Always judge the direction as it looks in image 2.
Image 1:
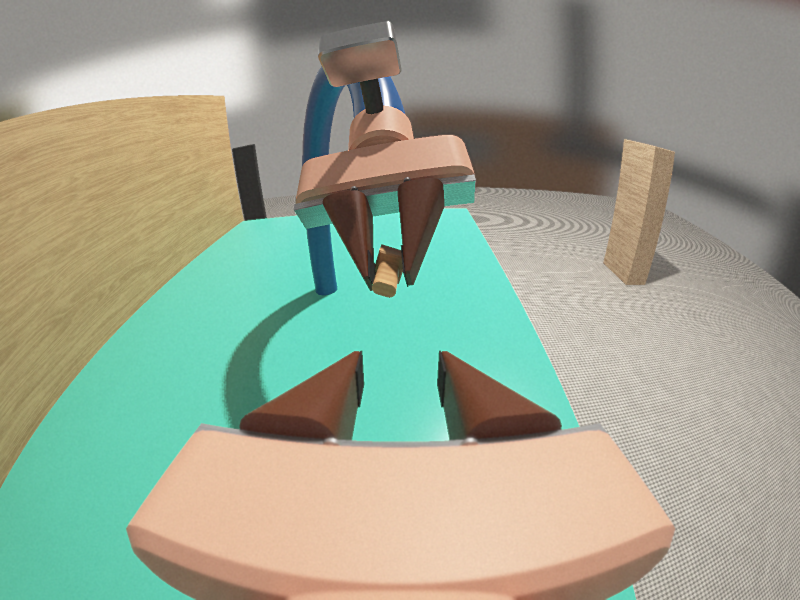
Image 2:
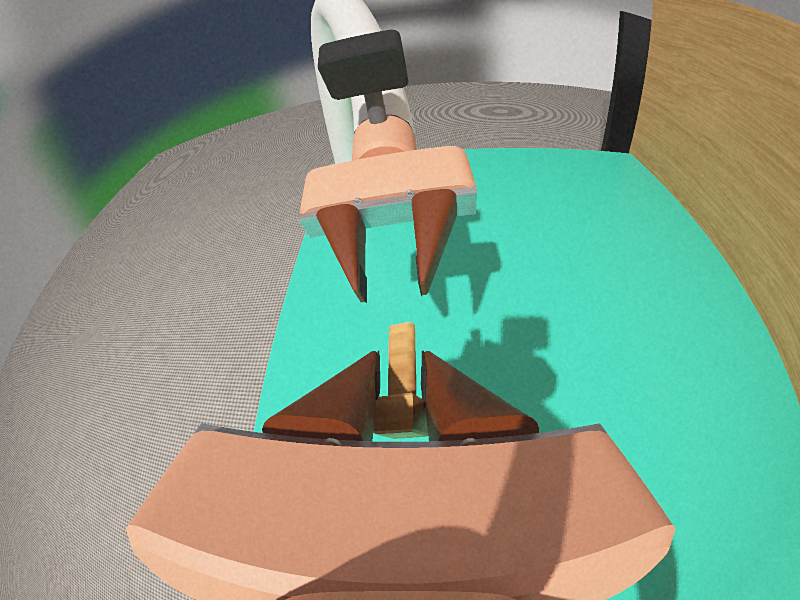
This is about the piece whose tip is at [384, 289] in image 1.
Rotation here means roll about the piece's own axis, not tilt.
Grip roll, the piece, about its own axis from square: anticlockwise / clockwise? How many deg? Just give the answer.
anticlockwise, 26.3°
